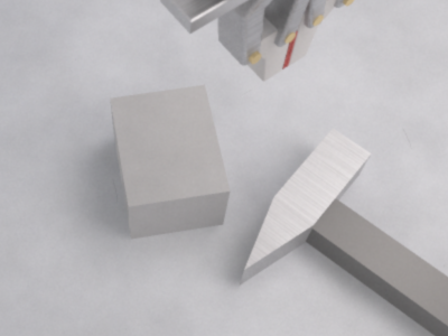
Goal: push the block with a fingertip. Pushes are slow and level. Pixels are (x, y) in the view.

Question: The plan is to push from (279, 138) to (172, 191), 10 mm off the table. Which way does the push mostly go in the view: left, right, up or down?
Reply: left

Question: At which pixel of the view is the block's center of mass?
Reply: (167, 162)

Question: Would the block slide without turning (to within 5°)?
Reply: No.
